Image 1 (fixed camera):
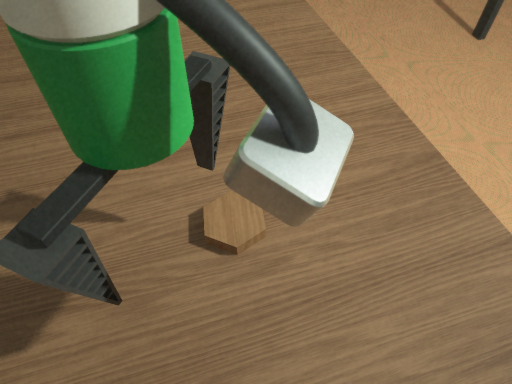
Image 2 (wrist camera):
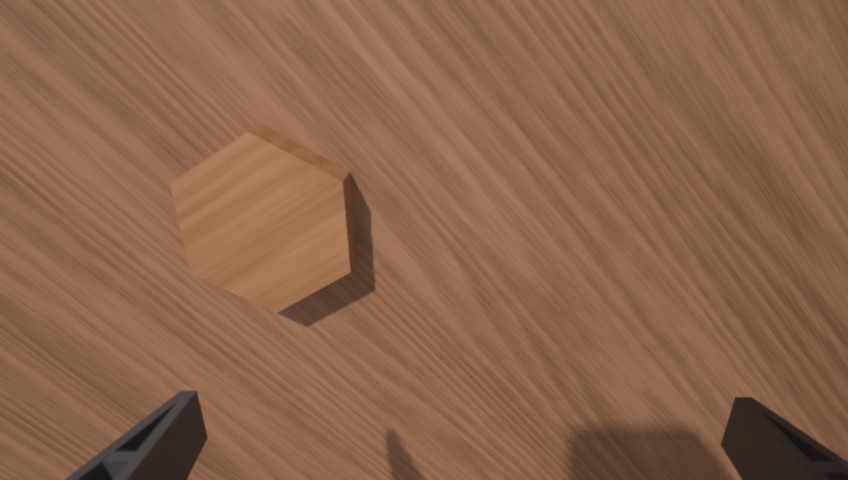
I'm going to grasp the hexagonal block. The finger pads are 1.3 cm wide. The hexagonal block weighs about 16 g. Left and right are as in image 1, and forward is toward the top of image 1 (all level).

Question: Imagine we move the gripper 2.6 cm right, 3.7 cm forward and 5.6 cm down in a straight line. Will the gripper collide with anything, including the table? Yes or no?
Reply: No
